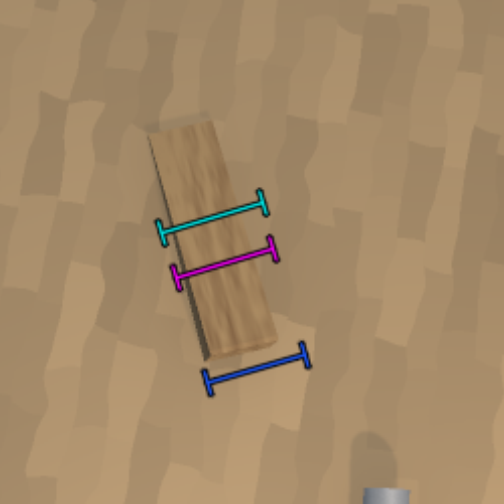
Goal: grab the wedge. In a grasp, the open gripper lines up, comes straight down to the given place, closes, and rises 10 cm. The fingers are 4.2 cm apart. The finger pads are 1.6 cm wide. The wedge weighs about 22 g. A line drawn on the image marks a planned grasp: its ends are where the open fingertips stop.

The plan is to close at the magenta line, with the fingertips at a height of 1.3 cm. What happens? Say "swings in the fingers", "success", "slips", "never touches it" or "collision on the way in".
success
